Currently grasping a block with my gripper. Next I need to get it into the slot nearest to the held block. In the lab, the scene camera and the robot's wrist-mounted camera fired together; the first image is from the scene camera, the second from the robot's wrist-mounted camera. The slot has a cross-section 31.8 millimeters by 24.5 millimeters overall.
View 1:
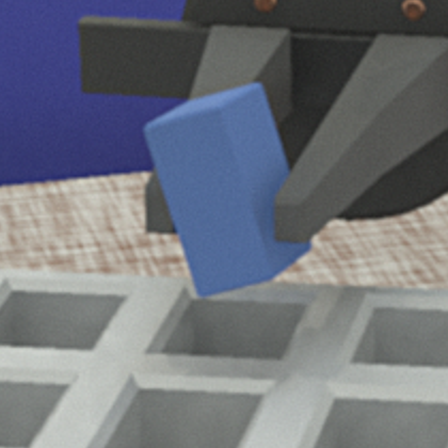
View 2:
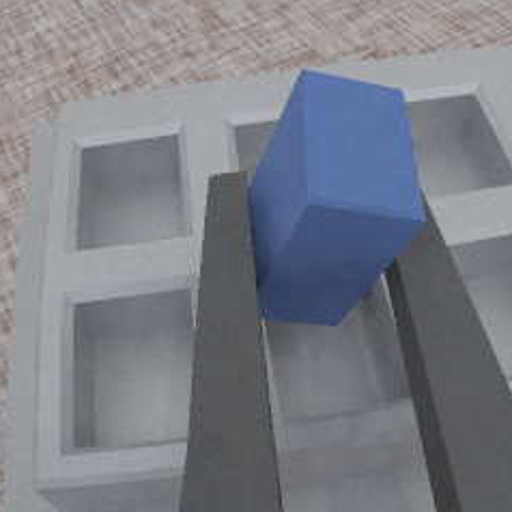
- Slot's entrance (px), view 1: x=234, y=321
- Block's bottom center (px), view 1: x=257, y=274
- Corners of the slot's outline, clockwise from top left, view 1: x=192, y=289, x=308, y=294, x=278, y=355, x=155, y=350
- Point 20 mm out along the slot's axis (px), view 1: x=231, y=228
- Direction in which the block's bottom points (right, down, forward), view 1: [0.29, 0.95, 0.11]
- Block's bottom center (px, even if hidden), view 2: x=287, y=262
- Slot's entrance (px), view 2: x=332, y=329
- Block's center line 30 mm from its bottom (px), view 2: x=348, y=162
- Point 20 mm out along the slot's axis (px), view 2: x=332, y=268
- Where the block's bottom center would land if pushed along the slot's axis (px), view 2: x=290, y=303
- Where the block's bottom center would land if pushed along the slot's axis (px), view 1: x=259, y=337
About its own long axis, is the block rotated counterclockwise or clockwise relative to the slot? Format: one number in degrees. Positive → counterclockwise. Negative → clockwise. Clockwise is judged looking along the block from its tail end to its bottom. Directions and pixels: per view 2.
-6.9
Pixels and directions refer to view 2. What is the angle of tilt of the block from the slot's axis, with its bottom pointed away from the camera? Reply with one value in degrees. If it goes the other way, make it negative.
6.1
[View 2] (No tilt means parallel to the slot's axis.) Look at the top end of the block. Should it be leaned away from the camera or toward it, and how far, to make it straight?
Away from the camera, 6.1 degrees
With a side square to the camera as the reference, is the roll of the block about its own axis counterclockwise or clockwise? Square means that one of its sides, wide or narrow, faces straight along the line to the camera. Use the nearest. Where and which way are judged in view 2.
Counterclockwise
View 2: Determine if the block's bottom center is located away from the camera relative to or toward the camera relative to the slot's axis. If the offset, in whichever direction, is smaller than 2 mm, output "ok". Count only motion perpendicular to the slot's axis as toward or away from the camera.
Away
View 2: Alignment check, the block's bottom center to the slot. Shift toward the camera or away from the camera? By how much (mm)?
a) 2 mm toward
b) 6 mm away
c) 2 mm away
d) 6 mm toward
d
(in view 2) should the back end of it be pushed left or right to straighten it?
left
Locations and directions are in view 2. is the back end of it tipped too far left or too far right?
right
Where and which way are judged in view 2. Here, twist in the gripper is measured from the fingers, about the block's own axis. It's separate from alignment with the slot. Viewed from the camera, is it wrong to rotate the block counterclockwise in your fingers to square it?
No
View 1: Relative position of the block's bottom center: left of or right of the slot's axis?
Right
